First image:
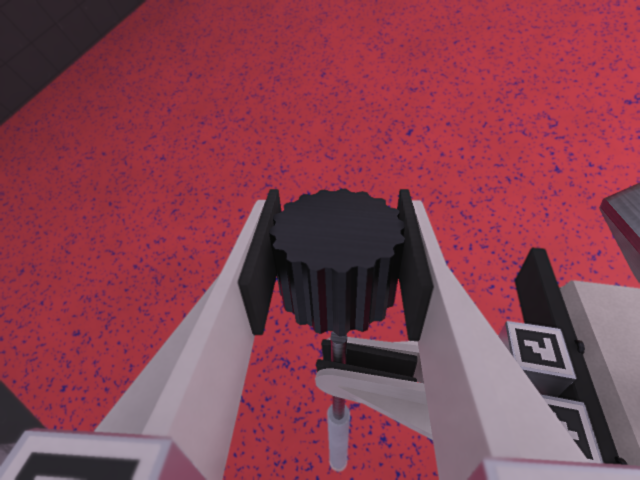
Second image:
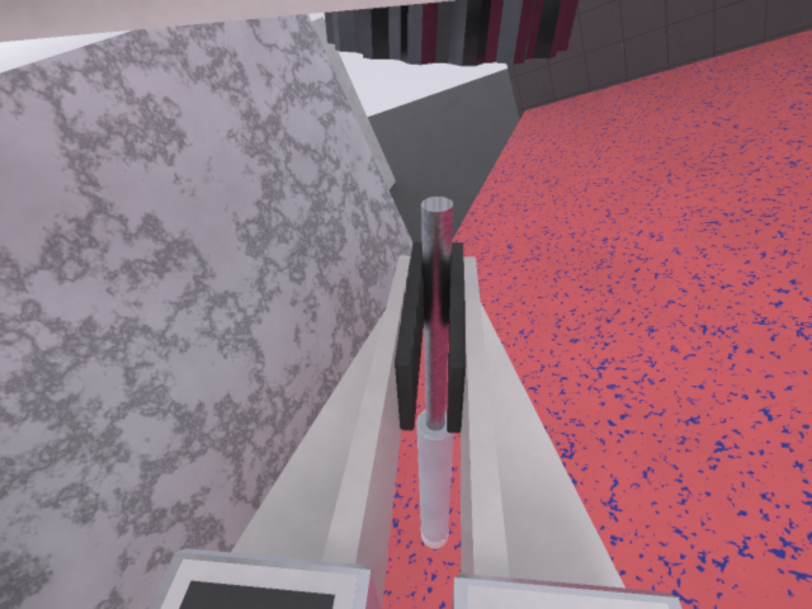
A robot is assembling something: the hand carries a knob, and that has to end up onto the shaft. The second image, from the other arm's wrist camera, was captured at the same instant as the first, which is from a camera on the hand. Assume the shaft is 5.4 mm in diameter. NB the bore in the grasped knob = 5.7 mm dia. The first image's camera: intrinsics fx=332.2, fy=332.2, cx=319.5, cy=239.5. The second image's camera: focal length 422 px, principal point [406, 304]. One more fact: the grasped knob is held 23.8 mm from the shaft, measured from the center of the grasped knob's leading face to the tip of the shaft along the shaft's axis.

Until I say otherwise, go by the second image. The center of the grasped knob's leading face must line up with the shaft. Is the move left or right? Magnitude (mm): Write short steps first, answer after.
Leading end at [445, 39], shaft at [437, 204]
Gap along the axis ≈ 23.8 mm
Pushed straight on, it lands at [443, 202]
Its miss has a component of 5.8 px right
Scale that way ≈ 5.9 px/mm
Offset = 5.8 / 5.9 = 1.0 mm
Final answer: Left, 1.0 mm
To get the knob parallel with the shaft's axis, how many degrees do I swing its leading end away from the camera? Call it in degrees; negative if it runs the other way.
1
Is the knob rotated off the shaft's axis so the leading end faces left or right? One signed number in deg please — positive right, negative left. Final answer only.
-3
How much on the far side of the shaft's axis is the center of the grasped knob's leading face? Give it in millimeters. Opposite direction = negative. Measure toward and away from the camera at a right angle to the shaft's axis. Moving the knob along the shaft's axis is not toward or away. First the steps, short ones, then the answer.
The second image: leading end at [445, 39], shaft at [437, 204]
The first image: leading end at [337, 286], shaft at [338, 336]
Let g be the gap along the axis, d the offset away from the second image's camera, and s the offset to the right in the second image
s ≈ 1.0 mm
In the second image it looks 21.3 mm out along the axis: 0.88 g + 0.47 d = 21.3
In the first image it looks -0.5 mm across the axis (right is positive): -0.99 d + 0.17 s = -0.5
Solving: g = 23.8 mm, d = 0.7 mm
Final answer: 0.7
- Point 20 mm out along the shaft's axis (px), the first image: [339, 298]
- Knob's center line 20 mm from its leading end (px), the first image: [337, 228]
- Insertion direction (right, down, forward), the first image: [0.04, 0.73, 0.68]
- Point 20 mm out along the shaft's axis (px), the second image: [438, 72]
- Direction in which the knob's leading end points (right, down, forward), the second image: [-0.01, 0.76, 0.65]
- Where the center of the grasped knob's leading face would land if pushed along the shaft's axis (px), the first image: [337, 333]
